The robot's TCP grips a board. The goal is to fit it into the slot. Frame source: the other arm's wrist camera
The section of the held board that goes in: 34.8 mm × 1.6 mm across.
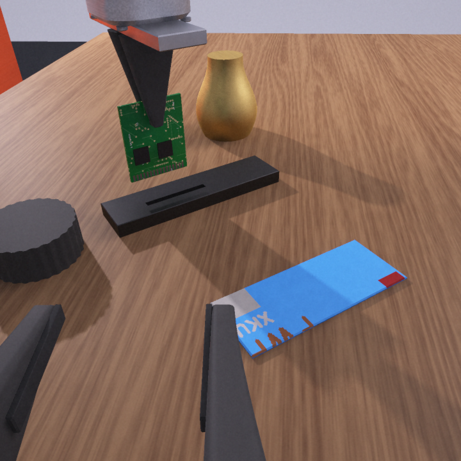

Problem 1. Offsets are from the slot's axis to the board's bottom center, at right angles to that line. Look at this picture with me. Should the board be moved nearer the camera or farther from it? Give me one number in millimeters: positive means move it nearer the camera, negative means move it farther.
+9.6 mm

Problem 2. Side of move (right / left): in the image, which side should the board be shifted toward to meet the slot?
Right

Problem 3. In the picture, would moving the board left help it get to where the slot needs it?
No
